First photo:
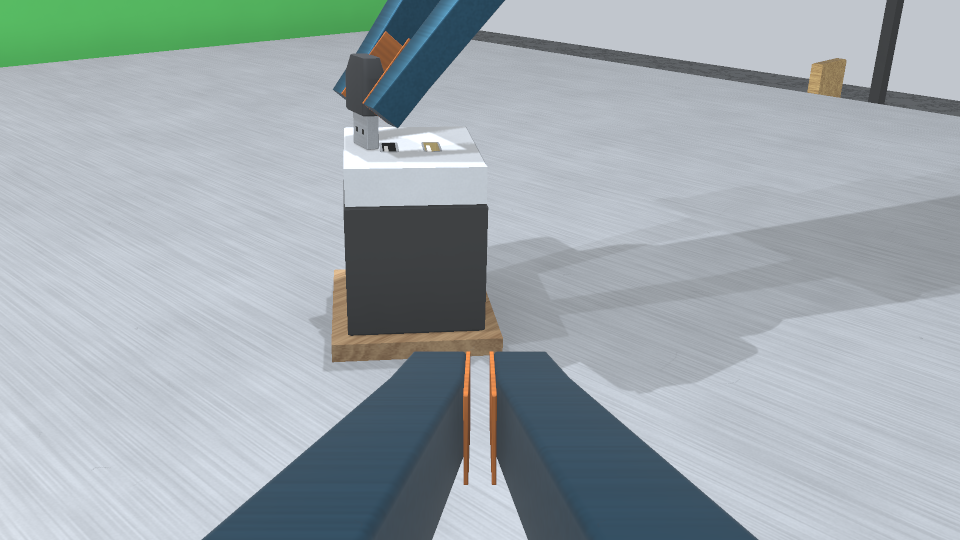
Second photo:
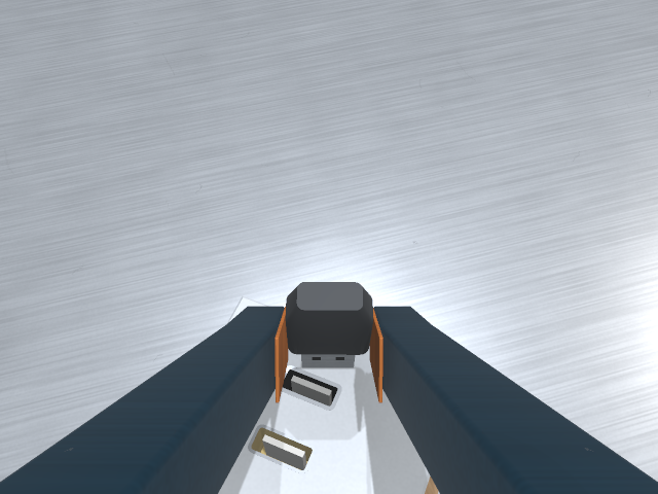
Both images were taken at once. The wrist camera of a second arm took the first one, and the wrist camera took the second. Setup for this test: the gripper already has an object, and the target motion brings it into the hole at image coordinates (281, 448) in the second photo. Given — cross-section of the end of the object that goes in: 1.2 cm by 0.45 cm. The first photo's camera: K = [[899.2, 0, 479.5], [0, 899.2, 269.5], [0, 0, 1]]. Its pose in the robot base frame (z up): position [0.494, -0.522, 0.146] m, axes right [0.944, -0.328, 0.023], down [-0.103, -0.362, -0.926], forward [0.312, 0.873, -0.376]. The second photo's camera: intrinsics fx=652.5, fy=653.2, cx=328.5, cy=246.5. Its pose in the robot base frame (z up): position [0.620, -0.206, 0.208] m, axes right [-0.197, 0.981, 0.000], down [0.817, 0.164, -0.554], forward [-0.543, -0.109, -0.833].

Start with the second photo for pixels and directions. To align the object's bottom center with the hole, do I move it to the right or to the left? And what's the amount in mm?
11.9 mm left
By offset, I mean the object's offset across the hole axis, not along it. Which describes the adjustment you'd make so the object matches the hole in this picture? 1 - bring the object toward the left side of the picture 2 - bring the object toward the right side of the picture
1
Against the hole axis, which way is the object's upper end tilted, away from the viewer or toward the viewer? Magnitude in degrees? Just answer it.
1° toward
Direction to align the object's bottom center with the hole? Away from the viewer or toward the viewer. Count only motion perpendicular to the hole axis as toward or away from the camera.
toward
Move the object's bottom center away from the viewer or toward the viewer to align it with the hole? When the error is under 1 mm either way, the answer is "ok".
toward
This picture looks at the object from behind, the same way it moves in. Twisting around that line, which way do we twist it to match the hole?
Clockwise.
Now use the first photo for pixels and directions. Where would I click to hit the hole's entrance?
(431,146)
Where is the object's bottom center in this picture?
(366,146)
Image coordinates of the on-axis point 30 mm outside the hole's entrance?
(431,60)
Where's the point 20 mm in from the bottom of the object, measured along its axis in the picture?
(365,88)
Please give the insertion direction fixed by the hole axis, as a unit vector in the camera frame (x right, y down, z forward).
[-0.02, 0.93, 0.38]
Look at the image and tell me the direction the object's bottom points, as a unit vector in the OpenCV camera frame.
[-0.03, 0.93, 0.35]
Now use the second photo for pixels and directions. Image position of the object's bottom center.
(327,359)
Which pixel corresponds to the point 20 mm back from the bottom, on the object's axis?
(329,321)
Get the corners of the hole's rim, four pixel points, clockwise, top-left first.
(260,426), (313,449), (303,471), (250,448)
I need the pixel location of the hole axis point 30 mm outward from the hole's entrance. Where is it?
(271,398)
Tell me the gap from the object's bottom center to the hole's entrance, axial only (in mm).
0.3
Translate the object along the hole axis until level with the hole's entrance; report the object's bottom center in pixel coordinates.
(327,359)
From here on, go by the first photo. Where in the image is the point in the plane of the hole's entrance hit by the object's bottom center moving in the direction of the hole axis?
(366,146)
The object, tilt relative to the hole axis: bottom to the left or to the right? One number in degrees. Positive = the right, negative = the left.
-1
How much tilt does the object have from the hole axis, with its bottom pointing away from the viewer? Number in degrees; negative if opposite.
-1
